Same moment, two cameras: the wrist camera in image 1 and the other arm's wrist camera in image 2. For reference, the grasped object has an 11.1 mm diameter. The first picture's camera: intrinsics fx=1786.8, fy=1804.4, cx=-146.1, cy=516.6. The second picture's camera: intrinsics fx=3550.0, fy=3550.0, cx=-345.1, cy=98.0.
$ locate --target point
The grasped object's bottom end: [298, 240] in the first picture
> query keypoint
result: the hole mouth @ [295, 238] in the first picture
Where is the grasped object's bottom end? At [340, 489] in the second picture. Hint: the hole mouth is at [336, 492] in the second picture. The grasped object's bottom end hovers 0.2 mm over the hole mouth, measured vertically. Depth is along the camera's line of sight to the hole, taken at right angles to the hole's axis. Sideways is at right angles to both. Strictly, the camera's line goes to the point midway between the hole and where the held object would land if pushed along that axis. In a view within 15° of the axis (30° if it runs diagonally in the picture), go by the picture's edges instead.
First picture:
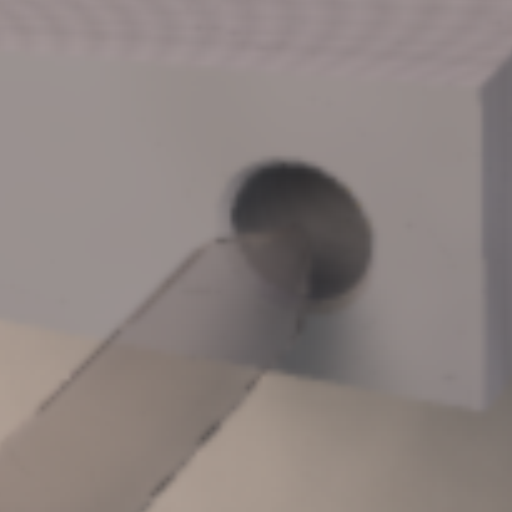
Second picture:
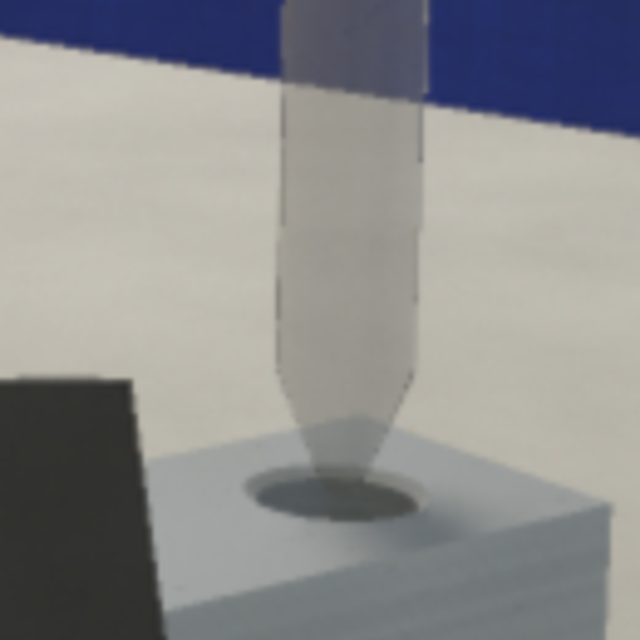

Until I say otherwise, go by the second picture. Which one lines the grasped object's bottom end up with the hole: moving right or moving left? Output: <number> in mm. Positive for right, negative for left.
-0.3

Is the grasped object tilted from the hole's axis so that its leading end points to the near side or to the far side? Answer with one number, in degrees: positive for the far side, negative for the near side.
0

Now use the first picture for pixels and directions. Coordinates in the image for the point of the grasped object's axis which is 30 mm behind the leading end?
[116, 432]

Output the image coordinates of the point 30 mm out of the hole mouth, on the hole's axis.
[113, 429]

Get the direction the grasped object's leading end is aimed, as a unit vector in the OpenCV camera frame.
[0.60, -0.57, 0.57]

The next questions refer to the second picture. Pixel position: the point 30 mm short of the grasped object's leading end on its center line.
[352, 126]

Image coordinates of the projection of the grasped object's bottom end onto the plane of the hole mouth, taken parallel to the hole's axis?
[340, 491]

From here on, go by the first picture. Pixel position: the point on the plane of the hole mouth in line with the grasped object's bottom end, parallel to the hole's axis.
[298, 239]

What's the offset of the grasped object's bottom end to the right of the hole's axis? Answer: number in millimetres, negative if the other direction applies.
0.3
